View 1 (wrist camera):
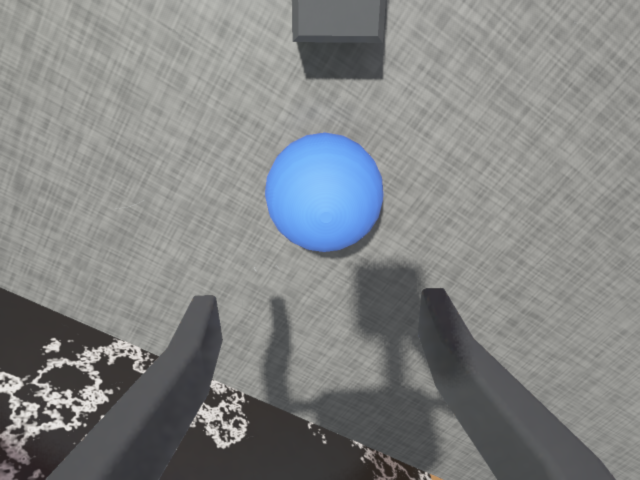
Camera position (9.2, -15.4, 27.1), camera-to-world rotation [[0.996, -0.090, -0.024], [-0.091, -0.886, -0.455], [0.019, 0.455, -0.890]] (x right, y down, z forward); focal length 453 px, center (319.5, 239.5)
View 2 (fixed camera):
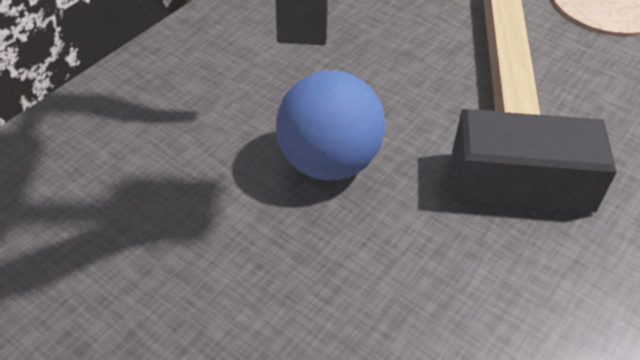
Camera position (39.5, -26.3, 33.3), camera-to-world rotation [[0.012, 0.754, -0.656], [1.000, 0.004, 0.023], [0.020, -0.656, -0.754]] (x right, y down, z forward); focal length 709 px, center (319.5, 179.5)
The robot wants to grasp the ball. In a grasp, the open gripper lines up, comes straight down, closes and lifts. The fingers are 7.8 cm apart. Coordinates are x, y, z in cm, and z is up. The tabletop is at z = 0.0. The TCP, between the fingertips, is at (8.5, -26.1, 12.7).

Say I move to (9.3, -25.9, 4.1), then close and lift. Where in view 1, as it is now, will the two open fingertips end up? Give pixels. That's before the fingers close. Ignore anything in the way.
(261, 220) and (401, 216)

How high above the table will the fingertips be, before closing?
4.1 cm

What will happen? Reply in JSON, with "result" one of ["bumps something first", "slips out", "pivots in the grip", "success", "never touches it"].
{"result": "success"}

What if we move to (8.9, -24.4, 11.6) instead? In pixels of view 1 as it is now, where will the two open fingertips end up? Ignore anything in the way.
(225, 266) and (423, 259)

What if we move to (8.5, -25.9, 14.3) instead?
(210, 343) and (429, 336)
